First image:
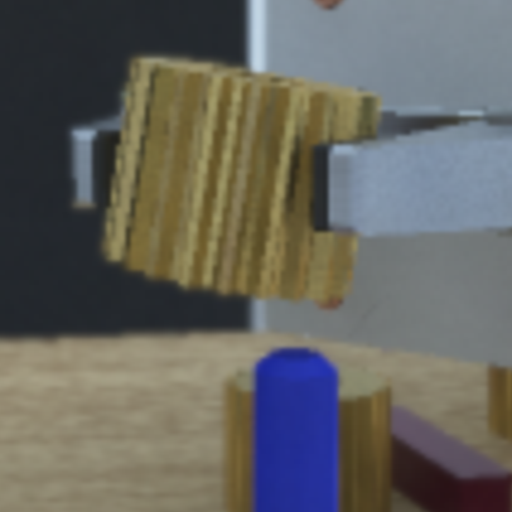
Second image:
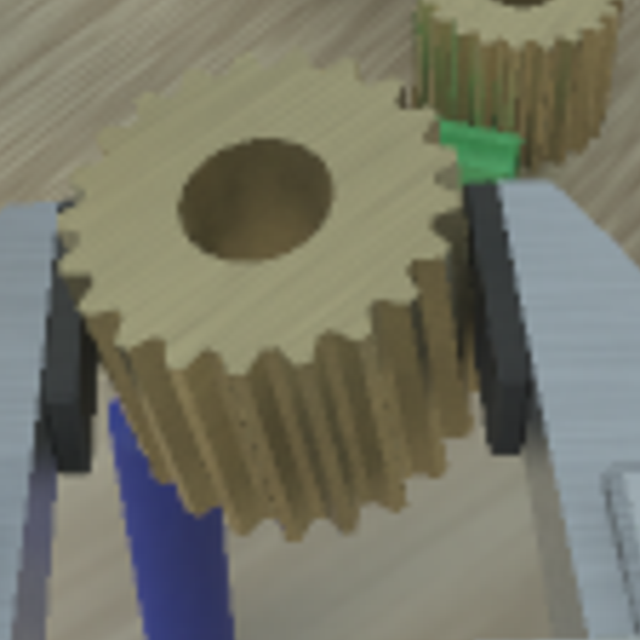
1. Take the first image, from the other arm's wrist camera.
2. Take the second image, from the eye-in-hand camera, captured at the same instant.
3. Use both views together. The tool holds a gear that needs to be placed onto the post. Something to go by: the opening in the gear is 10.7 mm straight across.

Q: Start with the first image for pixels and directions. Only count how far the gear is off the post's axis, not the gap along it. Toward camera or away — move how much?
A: 10.3 mm toward the camera.
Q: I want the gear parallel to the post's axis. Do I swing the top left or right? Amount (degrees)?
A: left, 9.3°
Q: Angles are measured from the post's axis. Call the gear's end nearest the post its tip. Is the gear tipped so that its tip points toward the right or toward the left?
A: Its tip points toward the left.
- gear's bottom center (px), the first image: [225, 270]
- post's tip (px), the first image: [295, 353]
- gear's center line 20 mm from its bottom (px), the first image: [253, 94]
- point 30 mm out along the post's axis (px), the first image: [295, 68]
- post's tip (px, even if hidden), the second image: [158, 400]
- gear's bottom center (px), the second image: [305, 377]
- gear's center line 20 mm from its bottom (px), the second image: [260, 217]
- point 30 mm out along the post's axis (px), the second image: [122, 133]
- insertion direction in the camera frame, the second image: [0.02, 0.73, 0.68]
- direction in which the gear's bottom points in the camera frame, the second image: [0.16, 0.66, 0.74]
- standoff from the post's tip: 7.1 mm
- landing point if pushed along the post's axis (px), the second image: [306, 432]
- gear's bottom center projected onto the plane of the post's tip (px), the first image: [225, 333]
